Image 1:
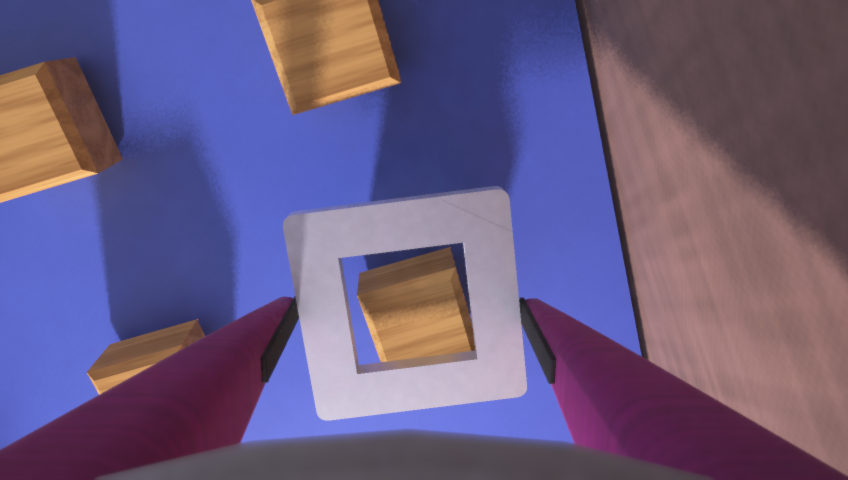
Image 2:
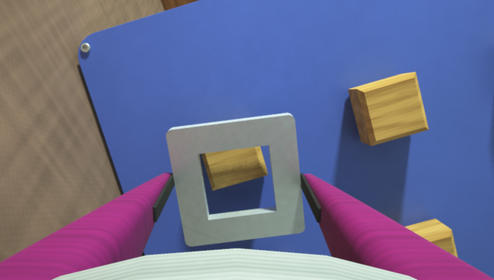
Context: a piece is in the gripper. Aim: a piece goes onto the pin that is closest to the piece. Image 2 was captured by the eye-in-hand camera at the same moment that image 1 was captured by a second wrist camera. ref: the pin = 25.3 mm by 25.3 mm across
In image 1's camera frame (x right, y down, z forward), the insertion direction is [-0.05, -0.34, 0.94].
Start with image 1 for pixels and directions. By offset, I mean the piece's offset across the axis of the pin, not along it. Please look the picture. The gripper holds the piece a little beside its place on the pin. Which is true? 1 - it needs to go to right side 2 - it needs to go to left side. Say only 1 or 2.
1
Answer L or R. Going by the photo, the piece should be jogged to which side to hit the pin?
R
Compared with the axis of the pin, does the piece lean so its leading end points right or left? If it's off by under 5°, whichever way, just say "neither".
neither
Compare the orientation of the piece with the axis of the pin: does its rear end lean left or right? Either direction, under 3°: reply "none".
none
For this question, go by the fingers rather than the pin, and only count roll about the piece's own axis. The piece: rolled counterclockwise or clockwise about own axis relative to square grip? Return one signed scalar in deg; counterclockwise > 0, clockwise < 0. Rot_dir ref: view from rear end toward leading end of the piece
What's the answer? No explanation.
7.9
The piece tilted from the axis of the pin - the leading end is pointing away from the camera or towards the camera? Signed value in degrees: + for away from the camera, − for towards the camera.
6.4
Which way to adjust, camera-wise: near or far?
Far.
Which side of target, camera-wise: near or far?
Near.
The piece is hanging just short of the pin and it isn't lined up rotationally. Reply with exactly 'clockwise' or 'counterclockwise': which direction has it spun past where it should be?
clockwise
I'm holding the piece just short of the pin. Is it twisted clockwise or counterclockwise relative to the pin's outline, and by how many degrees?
Clockwise, 9.1 degrees.
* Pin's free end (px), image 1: [420, 328]
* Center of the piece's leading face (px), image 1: [409, 302]
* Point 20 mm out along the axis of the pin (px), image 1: [424, 371]
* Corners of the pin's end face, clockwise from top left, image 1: [366, 303], [450, 279], [472, 353], [392, 375]
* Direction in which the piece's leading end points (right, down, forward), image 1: [-0.02, -0.24, 0.97]
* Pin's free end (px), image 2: [231, 156]
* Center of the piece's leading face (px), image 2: [238, 179]
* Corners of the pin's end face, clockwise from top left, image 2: [200, 139], [248, 125], [262, 172], [215, 186]
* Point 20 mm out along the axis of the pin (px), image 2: [228, 165]
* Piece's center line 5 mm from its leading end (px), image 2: [238, 183]
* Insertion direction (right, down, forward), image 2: [0.01, -0.13, 0.99]
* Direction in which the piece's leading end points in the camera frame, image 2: [-0.02, -0.24, 0.97]
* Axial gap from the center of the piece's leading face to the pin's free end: 0.4 cm
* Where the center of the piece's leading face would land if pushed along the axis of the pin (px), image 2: [238, 177]
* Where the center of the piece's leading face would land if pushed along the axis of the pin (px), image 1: [408, 295]
